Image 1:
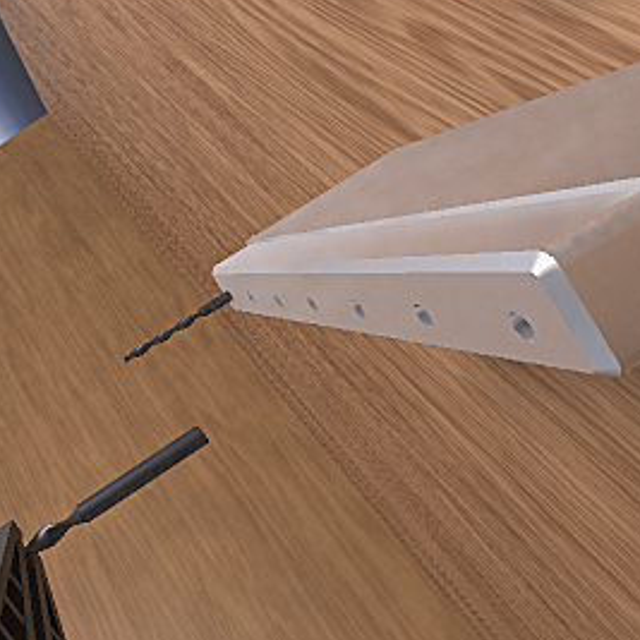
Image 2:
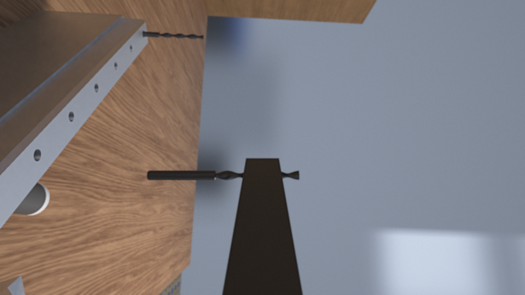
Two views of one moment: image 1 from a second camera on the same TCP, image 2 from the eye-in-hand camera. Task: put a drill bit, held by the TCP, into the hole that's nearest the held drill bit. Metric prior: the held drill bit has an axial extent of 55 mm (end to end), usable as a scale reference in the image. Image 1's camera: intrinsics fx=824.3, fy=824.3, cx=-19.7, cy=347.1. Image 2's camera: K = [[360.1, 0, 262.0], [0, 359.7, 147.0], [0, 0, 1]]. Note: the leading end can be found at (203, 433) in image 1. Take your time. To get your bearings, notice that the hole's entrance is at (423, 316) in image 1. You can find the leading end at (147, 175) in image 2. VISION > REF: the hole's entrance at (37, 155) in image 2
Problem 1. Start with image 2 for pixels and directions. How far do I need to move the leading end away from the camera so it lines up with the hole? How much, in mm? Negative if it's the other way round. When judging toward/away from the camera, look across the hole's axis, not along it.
1.8
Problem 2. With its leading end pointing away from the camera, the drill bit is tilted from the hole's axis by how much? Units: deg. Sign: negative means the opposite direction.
1.7
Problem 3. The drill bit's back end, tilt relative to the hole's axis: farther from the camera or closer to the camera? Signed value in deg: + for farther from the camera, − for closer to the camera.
-1.7
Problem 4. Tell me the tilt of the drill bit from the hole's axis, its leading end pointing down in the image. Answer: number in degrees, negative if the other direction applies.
2.4
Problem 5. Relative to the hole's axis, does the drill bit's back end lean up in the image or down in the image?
Up
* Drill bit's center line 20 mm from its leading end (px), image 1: (103, 499)
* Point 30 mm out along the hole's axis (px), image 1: (265, 409)
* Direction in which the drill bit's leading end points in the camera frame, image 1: [0.81, -0.57, -0.11]
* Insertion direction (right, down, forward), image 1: [0.84, -0.53, -0.11]
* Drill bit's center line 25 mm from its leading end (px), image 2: (216, 175)
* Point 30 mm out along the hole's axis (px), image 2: (119, 158)
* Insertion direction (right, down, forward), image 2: [-1.00, -0.04, -0.03]
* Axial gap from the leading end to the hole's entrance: 41.2 mm
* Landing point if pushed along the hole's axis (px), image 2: (33, 170)
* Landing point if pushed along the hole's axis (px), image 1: (426, 300)
